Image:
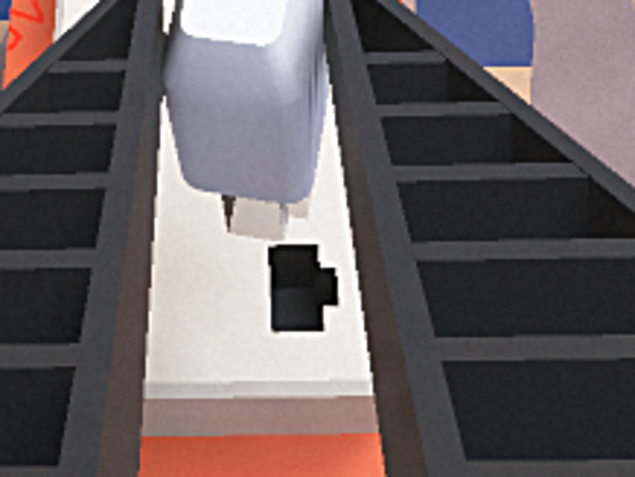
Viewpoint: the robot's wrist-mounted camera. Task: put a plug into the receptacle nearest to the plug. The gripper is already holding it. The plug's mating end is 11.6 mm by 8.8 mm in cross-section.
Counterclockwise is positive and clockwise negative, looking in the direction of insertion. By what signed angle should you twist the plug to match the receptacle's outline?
+12°
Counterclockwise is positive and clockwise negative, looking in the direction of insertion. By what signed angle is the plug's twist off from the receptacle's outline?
-12°
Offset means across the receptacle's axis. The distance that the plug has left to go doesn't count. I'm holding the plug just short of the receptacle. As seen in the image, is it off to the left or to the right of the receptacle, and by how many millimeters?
To the left, 3.8 mm
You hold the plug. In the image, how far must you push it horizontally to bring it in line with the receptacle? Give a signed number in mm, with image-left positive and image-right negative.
-3.8 mm
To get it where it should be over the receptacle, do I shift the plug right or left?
right
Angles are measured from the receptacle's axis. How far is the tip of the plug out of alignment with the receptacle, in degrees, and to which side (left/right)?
3 degrees, right
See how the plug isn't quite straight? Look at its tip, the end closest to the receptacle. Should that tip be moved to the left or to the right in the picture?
Left
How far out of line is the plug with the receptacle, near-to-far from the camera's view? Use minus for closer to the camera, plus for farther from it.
-0.7 mm
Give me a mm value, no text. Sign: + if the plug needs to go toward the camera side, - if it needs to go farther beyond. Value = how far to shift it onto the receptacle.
-0.7
